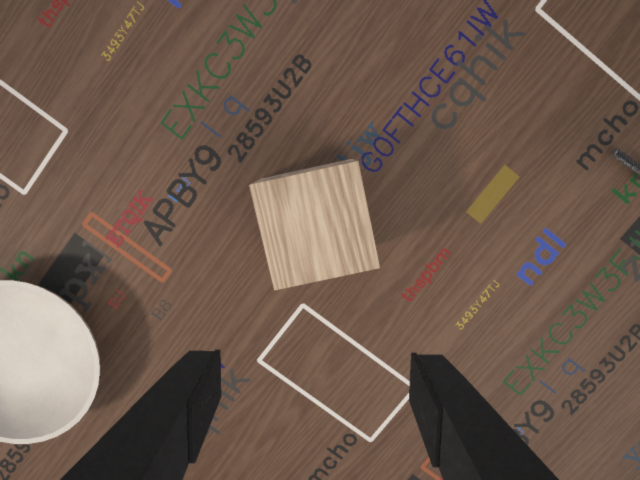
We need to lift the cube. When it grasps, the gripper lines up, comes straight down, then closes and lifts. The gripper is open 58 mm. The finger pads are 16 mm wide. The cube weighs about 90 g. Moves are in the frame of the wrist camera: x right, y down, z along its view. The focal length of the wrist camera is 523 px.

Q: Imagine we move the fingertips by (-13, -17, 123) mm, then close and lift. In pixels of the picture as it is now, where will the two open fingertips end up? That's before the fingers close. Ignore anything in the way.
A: (239, 283) and (346, 285)

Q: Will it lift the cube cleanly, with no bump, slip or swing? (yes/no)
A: no
